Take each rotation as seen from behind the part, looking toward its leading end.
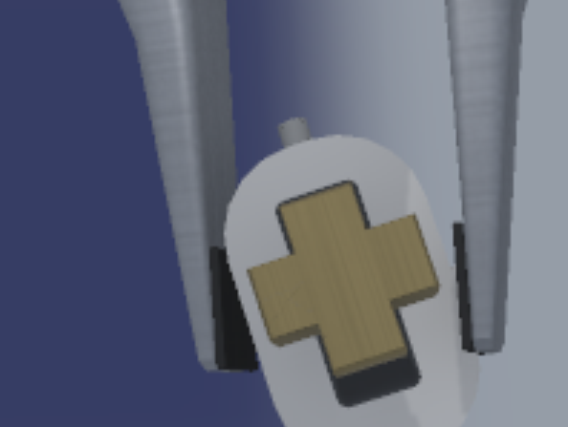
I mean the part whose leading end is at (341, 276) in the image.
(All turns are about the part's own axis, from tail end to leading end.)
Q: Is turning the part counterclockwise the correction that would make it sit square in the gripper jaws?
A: yes
